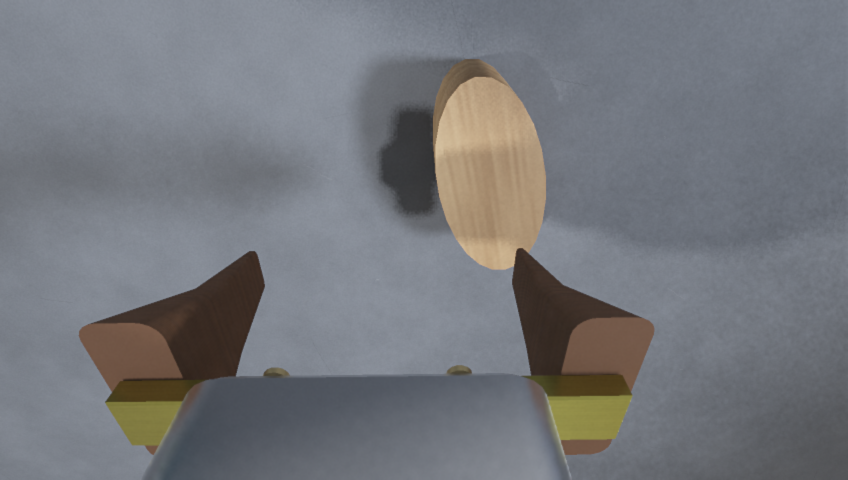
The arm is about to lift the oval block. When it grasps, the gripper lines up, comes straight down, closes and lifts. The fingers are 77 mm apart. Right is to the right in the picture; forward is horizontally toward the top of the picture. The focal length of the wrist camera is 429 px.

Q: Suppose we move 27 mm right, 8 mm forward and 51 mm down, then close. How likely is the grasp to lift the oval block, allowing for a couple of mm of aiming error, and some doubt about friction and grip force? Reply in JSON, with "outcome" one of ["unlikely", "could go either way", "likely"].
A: {"outcome": "likely"}
